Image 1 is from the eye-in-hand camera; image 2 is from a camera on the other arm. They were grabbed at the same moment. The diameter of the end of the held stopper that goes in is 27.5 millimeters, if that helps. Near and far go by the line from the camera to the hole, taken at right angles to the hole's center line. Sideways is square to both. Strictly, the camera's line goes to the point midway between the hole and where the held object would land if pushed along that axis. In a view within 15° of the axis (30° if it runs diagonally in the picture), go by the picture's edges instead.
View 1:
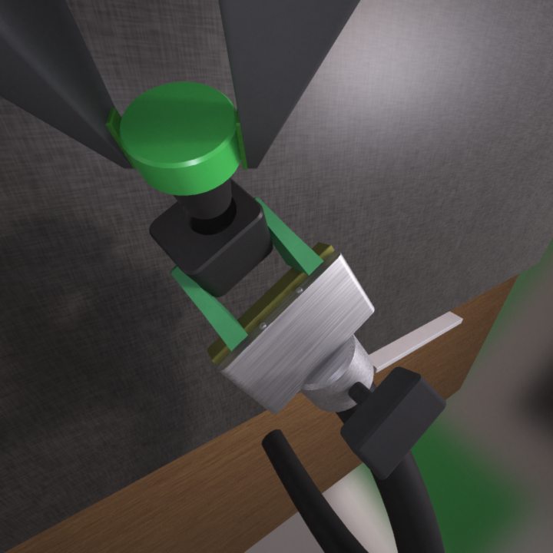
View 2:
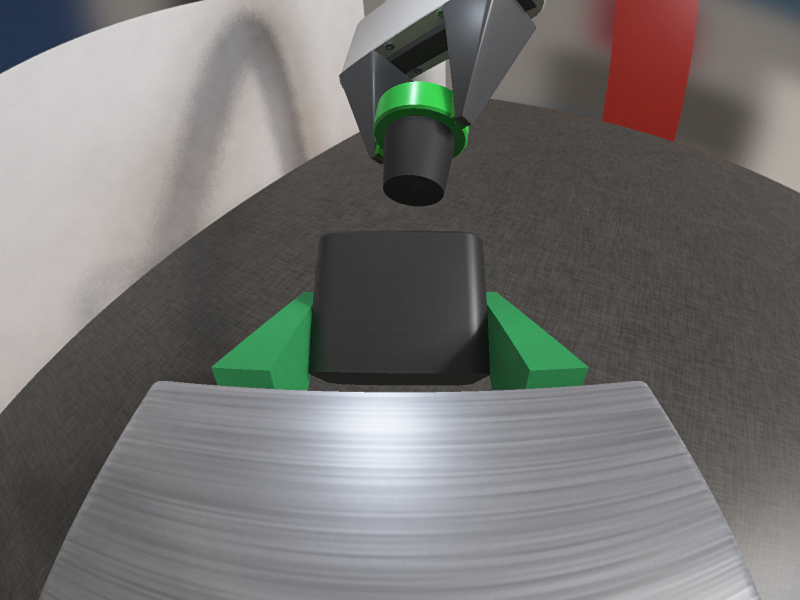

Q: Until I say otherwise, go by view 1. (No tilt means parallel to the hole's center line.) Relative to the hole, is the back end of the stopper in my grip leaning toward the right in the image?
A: Yes
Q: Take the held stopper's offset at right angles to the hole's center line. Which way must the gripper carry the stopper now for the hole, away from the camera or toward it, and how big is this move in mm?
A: Away from the camera, 10 mm.
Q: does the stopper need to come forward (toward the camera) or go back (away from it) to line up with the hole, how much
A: back, 10 mm
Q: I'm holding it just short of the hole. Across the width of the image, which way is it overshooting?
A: To the right.
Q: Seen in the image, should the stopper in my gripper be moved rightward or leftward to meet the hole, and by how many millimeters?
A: Leftward, 2 mm
